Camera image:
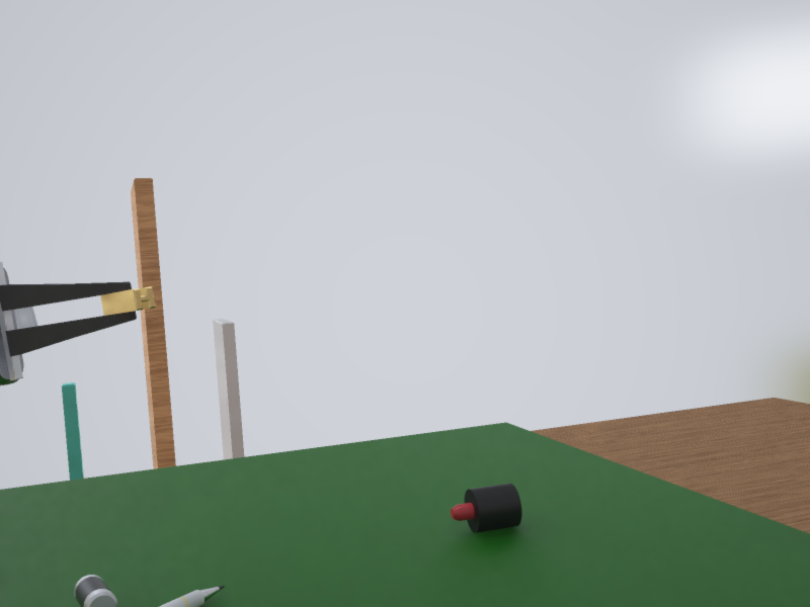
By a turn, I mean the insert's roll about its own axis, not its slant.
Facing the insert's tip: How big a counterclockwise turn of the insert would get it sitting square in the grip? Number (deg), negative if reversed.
0

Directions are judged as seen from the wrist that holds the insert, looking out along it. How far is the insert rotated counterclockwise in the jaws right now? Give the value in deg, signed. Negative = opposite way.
0
